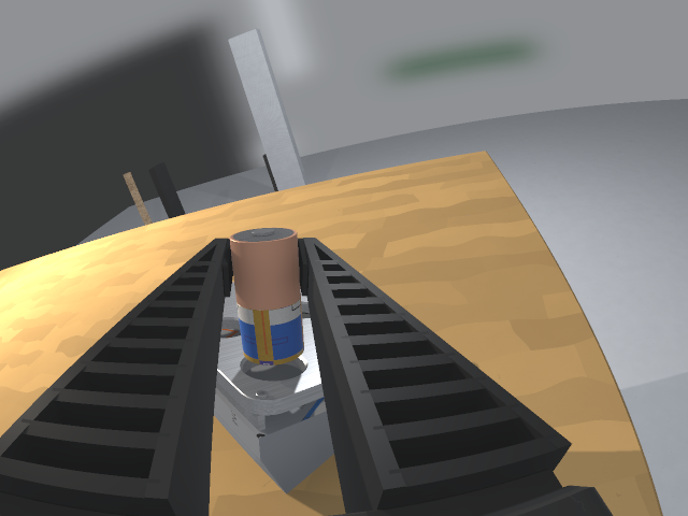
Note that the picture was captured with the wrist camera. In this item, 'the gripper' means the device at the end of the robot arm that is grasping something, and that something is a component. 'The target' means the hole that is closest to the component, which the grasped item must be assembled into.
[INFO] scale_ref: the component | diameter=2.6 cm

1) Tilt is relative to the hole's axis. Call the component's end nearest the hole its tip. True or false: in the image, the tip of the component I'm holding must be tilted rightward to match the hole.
False

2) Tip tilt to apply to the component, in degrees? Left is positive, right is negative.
+4°

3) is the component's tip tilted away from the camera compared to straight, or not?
yes

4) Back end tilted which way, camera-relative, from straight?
Toward the camera.
